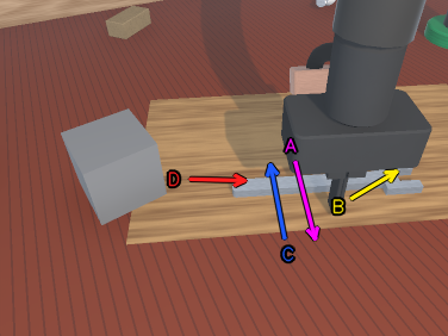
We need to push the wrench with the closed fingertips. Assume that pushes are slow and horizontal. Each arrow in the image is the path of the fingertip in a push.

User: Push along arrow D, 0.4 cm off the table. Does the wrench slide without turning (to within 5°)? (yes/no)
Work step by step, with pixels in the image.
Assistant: The push goes from [190, 179] to [244, 180].
In the image, it goes mostly right.
The center of mass is at [333, 182].
The push's line passes through the center of mass.
Pushing right, through the center of mass, slides it with almost no turn.
Answer: yes
